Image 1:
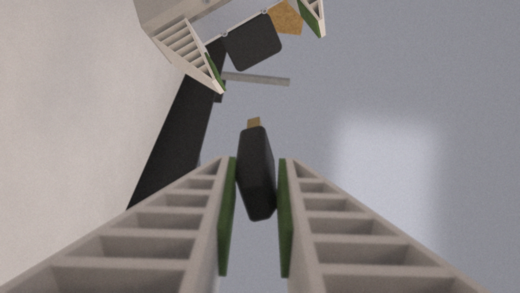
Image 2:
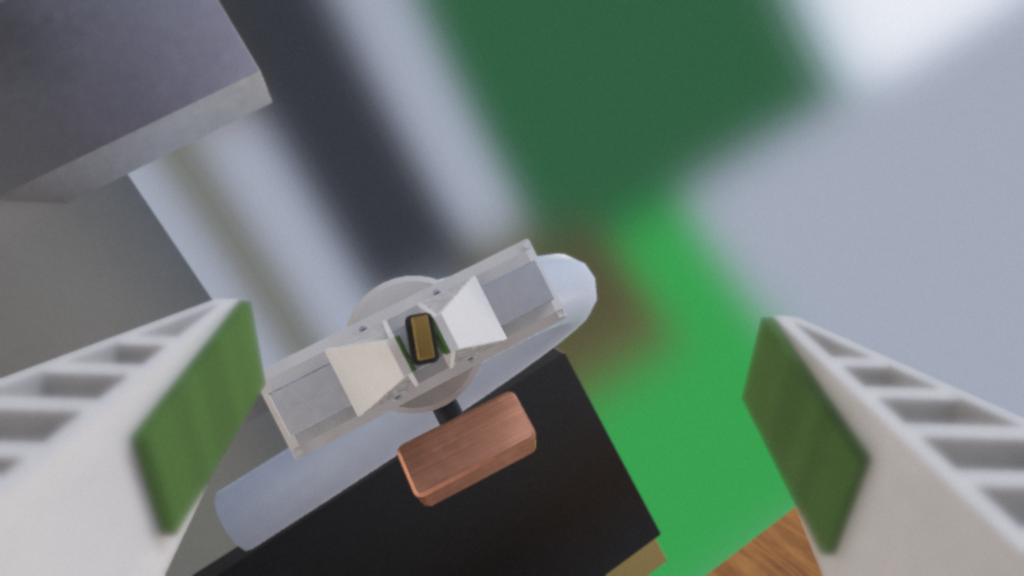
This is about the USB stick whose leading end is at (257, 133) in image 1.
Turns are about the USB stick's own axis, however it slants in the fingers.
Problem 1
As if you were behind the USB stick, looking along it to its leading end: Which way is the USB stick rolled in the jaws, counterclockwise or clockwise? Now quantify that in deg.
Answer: Counterclockwise, 17.2°
